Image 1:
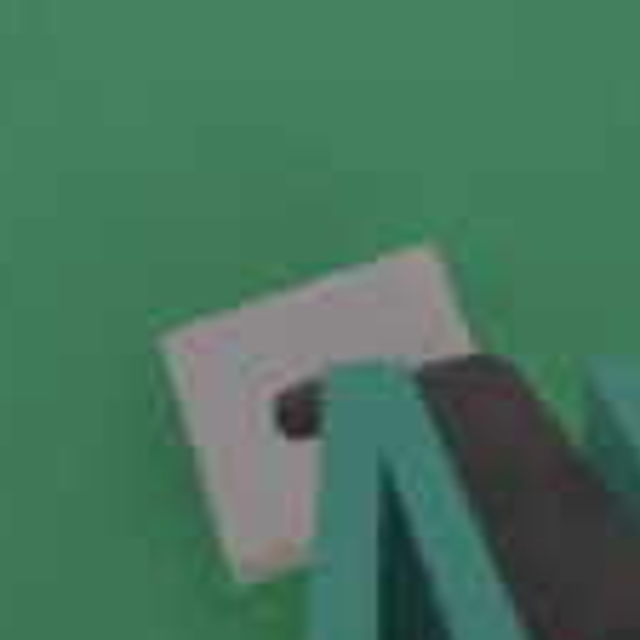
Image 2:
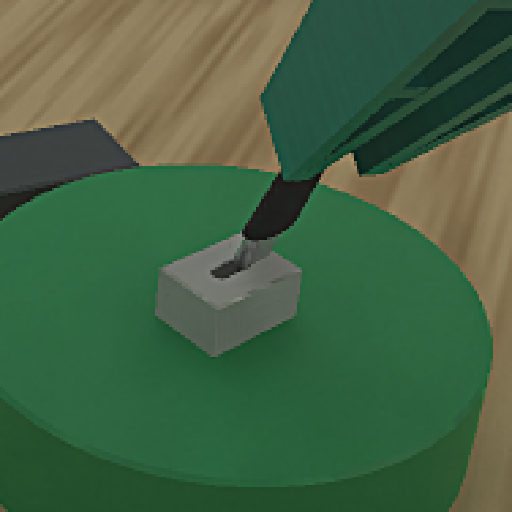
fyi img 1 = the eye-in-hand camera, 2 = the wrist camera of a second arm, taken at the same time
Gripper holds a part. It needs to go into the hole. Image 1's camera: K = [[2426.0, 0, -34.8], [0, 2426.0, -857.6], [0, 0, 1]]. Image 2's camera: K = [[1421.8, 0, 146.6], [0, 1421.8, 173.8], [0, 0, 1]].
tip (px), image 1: (397, 380)
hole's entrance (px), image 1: (334, 400)
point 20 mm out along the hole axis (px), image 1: (332, 331)
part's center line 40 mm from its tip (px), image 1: (565, 590)
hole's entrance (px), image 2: (231, 267)
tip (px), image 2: (251, 256)
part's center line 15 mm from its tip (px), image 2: (290, 190)
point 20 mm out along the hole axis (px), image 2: (245, 148)
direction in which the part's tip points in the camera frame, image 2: [-0.31, 0.65, 0.69]
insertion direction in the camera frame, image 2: [-0.07, 0.86, 0.51]
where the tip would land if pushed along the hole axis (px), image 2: (250, 259)
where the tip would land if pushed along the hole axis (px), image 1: (397, 382)
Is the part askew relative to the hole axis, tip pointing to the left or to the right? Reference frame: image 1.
left
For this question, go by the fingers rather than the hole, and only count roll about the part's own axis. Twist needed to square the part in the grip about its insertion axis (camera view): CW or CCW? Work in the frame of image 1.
CW
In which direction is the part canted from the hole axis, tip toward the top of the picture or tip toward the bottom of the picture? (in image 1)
up
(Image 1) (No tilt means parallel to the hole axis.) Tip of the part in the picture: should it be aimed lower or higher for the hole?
lower
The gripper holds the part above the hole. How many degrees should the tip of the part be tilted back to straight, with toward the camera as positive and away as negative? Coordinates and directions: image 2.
+14.0°
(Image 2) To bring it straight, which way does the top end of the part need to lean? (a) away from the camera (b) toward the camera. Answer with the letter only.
a
